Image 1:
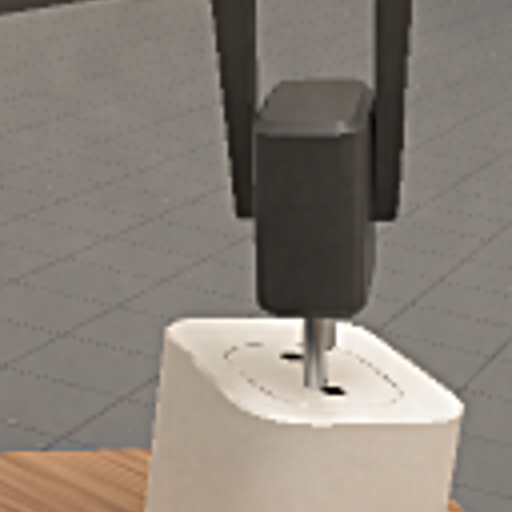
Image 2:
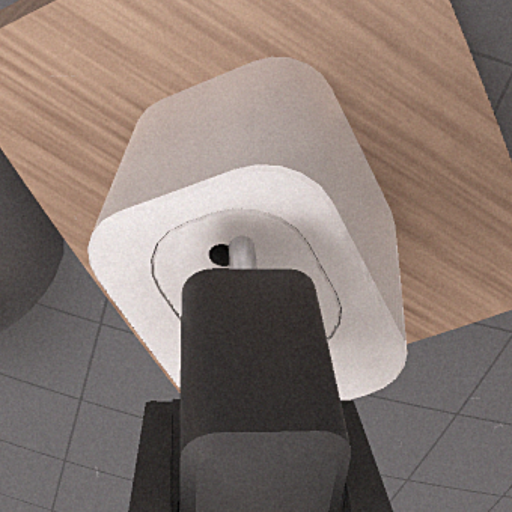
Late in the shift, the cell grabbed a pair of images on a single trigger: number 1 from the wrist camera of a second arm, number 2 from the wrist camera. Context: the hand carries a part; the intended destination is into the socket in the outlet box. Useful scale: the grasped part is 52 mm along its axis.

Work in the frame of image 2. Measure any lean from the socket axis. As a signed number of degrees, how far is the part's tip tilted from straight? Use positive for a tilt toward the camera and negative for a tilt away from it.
-6°
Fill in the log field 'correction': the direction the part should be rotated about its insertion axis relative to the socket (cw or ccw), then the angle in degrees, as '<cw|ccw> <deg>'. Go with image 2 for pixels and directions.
ccw 29
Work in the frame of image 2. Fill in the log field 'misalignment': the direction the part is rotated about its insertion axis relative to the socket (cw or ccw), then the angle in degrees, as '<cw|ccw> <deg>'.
cw 29
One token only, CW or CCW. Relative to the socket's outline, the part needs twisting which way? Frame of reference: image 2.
CCW
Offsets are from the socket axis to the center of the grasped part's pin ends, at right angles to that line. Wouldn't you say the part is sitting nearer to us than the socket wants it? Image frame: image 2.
Yes
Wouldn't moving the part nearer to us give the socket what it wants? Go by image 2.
No
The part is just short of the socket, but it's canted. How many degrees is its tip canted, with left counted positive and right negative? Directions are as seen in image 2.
+8°
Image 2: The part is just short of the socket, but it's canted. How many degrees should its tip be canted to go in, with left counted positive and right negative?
-8°
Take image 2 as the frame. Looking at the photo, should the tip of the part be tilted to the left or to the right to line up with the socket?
To the right.
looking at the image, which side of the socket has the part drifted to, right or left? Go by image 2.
left
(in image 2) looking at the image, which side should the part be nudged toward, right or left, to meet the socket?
right
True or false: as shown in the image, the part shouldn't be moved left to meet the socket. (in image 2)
True
